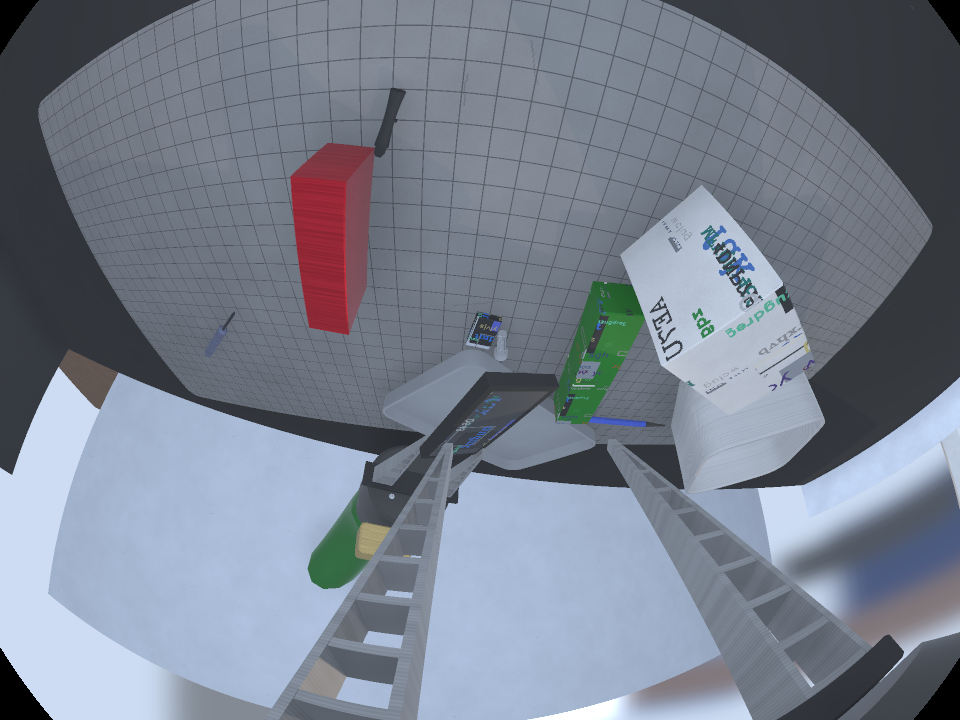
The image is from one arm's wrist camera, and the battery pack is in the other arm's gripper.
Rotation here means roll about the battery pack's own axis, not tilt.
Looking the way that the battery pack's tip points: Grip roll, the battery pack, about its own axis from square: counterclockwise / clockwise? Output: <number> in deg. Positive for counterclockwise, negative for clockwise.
-17
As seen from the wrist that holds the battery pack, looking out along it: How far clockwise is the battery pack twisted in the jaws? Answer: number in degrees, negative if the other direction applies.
17
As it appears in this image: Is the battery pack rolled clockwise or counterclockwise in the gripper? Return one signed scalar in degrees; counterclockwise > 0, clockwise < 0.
17
